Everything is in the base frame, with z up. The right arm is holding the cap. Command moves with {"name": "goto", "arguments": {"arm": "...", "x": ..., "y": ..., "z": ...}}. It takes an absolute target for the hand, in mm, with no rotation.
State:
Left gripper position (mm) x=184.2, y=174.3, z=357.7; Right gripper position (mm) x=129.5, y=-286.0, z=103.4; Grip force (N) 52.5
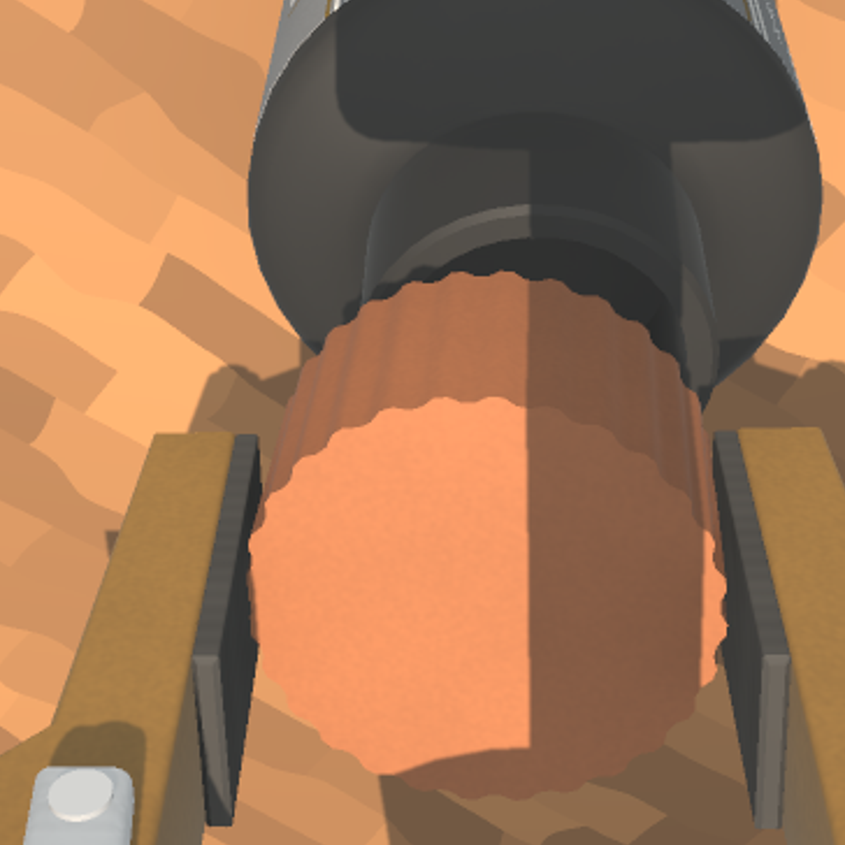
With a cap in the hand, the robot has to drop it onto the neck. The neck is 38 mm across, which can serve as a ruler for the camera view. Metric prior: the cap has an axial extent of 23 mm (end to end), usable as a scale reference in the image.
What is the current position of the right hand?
x=129.5, y=-286.0, z=103.4
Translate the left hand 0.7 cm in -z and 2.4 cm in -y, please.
{"name": "goto", "arguments": {"arm": "left", "x": 184.2, "y": 150.3, "z": 350.7}}
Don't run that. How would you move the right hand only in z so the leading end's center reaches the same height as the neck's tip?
{"name": "goto", "arguments": {"arm": "right", "x": 129.5, "y": -286.0, "z": 89.8}}
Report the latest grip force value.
52.5 N
